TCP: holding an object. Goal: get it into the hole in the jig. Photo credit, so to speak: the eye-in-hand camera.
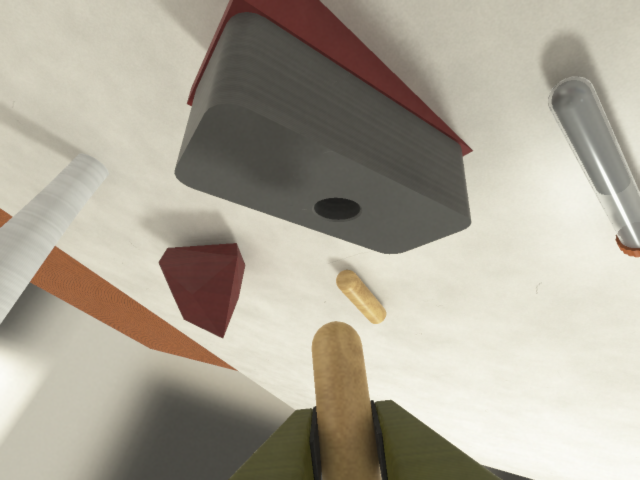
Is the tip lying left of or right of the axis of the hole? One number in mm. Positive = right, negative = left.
0.5

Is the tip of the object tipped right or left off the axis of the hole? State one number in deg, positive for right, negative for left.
-9

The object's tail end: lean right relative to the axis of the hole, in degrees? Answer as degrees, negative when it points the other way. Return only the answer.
9

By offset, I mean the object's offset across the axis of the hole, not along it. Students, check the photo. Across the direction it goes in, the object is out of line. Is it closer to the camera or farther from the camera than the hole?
Farther

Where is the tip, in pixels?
[334, 322]

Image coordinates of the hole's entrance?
[337, 210]

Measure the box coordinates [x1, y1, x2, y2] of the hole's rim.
[313, 198, 360, 221]

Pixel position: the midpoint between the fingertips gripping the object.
[346, 424]

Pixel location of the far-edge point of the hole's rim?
[336, 221]

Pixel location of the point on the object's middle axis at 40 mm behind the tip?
[350, 466]

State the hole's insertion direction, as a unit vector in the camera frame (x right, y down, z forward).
[0.05, -0.91, 0.41]

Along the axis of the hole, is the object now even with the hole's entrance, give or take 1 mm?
no

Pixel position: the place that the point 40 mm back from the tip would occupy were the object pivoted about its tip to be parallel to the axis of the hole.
[328, 466]

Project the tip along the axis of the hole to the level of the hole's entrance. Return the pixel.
[338, 216]

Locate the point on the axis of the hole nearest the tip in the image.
[332, 319]
